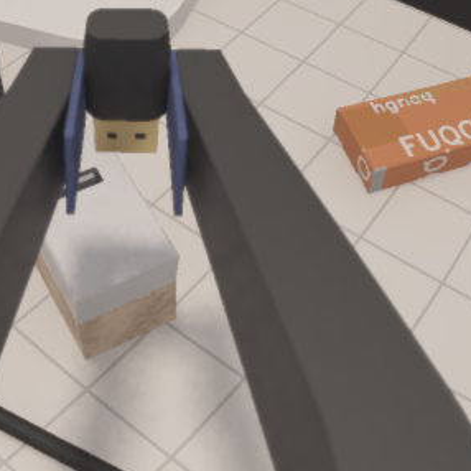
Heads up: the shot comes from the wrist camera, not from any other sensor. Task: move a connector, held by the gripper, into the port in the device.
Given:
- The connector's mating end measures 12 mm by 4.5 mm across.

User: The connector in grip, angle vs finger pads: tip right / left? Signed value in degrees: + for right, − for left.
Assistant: 0
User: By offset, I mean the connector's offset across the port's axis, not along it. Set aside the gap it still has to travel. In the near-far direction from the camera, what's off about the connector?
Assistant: It's too near the camera.
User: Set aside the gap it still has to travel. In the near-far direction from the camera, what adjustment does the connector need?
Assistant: Move it farther from the camera.
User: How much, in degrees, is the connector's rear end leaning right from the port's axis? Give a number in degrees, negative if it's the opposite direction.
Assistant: 0
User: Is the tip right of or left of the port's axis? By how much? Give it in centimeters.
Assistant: Right, 1.09 cm
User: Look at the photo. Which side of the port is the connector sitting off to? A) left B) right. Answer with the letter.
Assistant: B
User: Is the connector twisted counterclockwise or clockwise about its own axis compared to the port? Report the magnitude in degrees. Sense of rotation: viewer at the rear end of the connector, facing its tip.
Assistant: Clockwise, 28°
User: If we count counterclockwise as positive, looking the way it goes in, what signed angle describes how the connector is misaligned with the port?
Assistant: -28°
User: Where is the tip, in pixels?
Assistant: (126, 144)
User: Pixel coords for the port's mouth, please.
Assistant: (76, 183)
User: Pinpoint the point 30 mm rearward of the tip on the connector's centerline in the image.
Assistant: (127, 35)
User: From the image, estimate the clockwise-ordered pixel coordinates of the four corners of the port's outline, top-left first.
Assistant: (49, 184), (95, 166), (104, 181), (57, 200)
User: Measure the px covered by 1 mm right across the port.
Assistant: 4.1
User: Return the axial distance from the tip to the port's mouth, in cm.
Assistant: 3.55 cm
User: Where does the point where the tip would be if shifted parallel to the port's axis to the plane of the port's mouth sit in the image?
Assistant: (124, 232)
